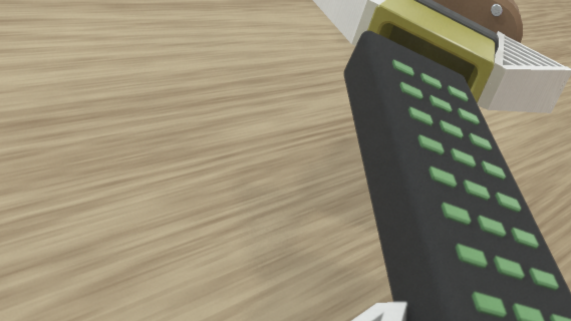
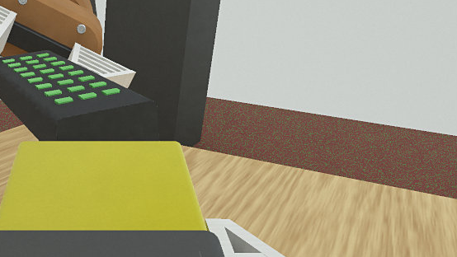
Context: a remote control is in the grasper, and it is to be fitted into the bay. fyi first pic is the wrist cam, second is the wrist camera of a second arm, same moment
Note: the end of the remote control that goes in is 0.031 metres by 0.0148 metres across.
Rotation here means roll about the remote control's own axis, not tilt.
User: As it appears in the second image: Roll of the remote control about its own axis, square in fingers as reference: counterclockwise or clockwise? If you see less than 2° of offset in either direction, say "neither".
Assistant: Counterclockwise

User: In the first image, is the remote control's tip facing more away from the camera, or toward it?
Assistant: Away
